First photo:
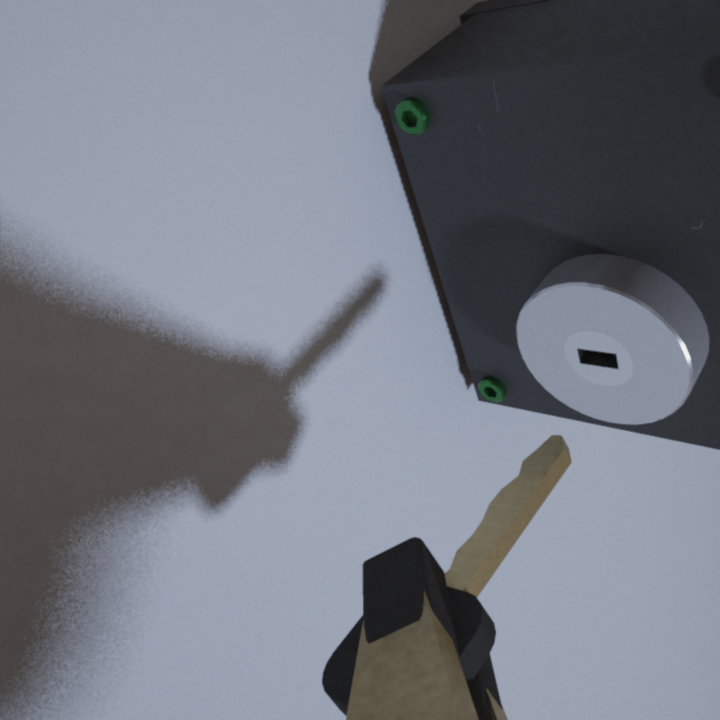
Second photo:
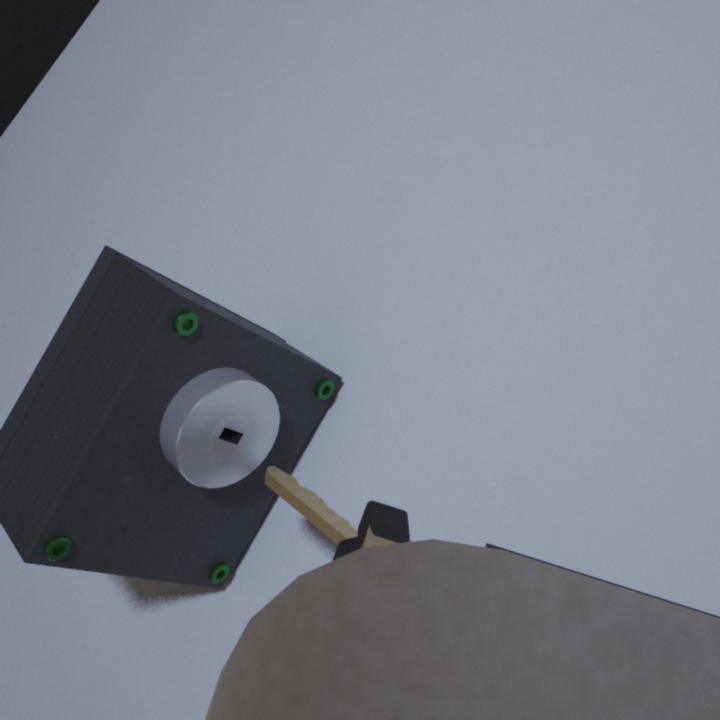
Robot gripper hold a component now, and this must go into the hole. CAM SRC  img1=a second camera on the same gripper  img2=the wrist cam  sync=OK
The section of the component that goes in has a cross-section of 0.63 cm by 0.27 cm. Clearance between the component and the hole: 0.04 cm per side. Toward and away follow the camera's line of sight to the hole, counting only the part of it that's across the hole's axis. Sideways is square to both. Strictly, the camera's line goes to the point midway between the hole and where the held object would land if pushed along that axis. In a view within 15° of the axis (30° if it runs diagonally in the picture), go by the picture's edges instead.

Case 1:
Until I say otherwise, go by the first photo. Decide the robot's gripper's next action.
Swing the component's back end 3 degrees to the right, pivoting on its tip. Turn it 17 degrees clockwise, as seen from its back end. Move the component 2 mm to the left and 1 mm further from the camera. Then push it straight in.
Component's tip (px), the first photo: (560, 441)
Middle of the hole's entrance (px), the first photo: (597, 358)
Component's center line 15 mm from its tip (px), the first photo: (510, 510)
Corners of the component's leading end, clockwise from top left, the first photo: (551, 434), (561, 435), (569, 448), (559, 448)
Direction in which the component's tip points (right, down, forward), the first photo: [0.62, -0.61, 0.50]
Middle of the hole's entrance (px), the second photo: (231, 436)
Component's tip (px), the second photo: (269, 471)
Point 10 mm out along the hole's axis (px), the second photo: (252, 453)
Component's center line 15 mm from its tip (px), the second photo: (309, 504)
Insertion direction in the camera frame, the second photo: [-0.64, -0.38, 0.67]
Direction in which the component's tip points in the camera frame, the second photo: [-0.68, -0.40, 0.62]
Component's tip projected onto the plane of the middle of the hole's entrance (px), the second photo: (225, 433)
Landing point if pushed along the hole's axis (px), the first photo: (610, 360)
